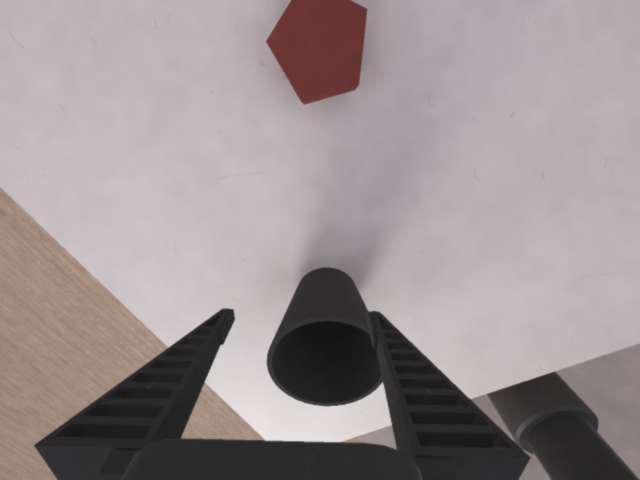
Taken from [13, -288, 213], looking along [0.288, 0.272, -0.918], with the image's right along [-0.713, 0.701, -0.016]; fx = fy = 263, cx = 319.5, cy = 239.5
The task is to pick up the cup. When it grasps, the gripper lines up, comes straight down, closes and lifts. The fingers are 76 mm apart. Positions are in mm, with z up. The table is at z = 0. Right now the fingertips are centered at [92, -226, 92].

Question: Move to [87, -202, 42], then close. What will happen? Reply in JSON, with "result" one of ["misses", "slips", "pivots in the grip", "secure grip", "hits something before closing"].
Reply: {"result": "slips"}

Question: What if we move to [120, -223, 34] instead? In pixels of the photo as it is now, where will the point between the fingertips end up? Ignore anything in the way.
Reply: [284, 289]

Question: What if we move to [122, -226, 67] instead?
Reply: [273, 316]

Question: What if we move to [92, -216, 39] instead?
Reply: [316, 277]

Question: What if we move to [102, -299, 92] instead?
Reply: [183, 243]
